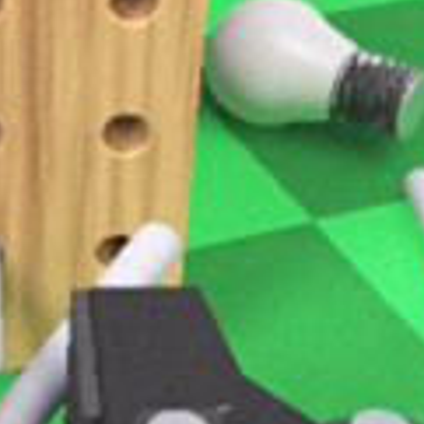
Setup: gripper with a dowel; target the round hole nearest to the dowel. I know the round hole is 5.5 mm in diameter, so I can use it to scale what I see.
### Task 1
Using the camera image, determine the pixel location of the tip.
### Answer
(158, 243)
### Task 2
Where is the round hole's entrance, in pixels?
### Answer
(125, 135)
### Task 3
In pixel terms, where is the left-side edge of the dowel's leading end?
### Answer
(137, 241)
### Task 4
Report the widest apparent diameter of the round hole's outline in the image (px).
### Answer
47
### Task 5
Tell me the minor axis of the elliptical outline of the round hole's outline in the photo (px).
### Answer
39
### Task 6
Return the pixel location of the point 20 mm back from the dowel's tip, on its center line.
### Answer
(69, 355)
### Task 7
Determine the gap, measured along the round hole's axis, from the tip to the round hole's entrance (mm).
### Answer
28.1
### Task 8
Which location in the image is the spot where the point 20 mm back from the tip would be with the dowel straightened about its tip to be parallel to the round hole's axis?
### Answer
(182, 371)
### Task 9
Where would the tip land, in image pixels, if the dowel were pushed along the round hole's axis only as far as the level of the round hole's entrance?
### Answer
(133, 103)
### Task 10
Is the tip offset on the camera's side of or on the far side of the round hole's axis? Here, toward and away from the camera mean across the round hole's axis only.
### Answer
camera's side
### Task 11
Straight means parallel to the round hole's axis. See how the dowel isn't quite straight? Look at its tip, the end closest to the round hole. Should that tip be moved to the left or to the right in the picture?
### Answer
Left
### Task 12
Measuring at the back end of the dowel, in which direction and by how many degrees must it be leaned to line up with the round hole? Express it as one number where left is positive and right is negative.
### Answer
-30.0°
